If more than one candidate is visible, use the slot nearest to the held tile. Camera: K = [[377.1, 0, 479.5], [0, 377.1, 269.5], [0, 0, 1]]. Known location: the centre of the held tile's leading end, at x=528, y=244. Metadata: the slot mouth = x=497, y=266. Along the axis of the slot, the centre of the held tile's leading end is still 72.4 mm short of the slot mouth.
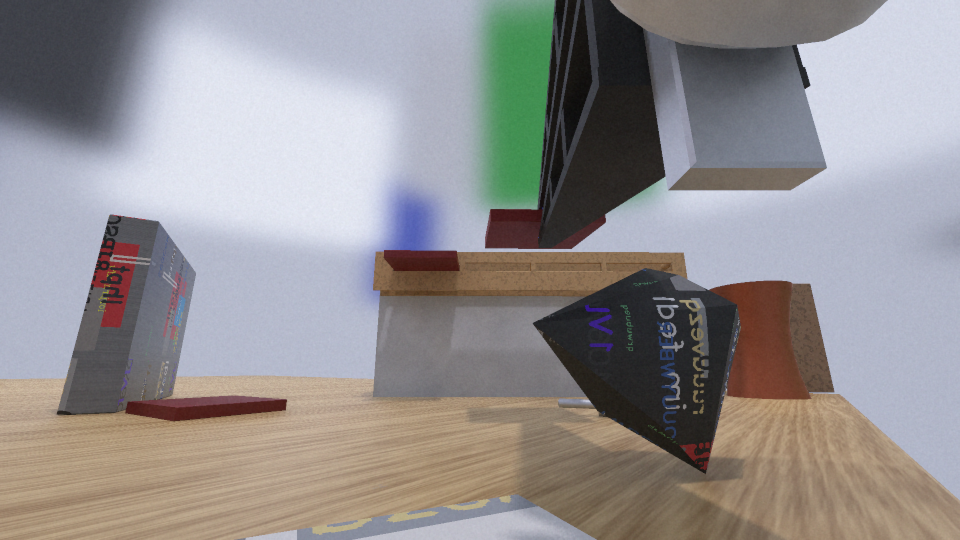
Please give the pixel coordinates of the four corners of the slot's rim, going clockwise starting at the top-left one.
x=464, y=262, x=530, y=262, x=530, y=271, x=464, y=270
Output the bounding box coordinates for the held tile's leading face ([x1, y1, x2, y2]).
[484, 239, 571, 249]
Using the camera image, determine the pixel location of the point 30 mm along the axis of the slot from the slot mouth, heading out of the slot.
x=500, y=255
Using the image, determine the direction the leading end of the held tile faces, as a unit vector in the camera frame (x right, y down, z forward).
[-0.03, 0.15, 0.99]
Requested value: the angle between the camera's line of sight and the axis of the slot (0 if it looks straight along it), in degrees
15°
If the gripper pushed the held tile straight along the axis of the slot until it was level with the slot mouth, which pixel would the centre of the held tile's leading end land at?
x=515, y=275
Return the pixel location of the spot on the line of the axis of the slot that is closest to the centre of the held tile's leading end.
x=504, y=233
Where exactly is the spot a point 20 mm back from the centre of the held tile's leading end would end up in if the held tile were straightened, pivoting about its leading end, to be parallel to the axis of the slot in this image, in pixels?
x=533, y=231
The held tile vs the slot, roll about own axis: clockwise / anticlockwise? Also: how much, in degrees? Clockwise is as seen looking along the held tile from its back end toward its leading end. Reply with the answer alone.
0°
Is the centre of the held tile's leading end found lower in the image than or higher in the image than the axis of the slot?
Lower
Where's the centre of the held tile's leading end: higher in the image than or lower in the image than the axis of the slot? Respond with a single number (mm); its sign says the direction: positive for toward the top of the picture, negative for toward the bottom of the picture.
-6.4
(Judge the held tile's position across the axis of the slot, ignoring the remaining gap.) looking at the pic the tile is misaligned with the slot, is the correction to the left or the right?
to the left
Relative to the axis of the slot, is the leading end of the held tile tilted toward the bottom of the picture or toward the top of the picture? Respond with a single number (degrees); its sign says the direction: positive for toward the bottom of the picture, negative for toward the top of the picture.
-6
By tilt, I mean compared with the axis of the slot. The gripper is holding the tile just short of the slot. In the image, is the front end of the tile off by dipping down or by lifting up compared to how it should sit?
up
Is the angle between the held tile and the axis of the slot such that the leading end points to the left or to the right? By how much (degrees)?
Left, 1°
